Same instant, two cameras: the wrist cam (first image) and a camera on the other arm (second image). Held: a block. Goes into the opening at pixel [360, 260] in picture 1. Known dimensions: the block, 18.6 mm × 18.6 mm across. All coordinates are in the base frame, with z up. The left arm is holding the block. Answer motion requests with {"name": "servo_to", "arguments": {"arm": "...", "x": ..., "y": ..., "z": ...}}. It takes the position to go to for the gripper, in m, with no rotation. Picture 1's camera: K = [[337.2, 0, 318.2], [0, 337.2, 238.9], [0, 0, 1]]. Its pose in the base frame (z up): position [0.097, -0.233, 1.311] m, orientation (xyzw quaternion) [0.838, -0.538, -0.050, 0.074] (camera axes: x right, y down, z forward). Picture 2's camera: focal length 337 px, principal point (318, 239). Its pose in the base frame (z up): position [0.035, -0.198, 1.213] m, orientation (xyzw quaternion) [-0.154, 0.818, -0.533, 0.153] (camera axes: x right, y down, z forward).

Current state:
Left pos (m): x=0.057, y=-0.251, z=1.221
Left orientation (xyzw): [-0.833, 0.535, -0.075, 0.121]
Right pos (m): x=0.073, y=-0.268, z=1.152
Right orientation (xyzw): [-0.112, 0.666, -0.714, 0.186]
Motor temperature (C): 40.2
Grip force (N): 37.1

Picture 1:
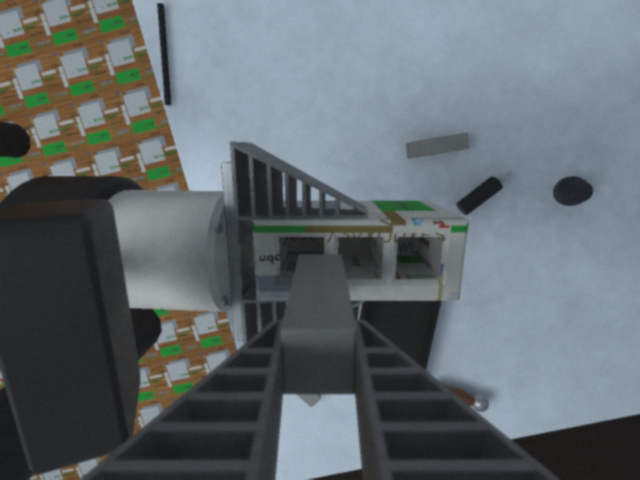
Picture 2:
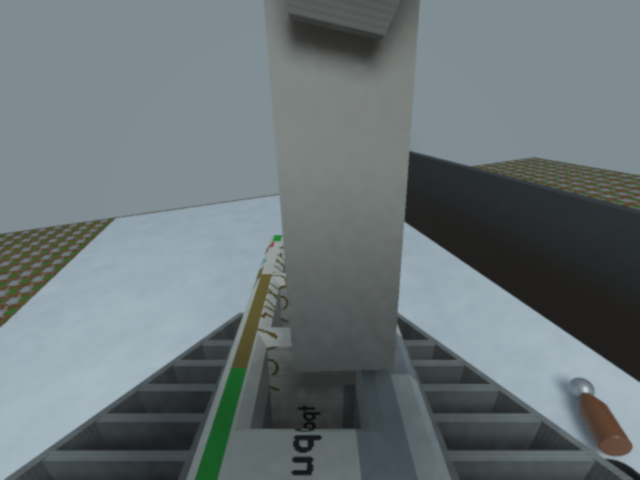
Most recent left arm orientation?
[-0.833, 0.535, -0.075, 0.121]
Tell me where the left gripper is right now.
x=0.057, y=-0.251, z=1.221
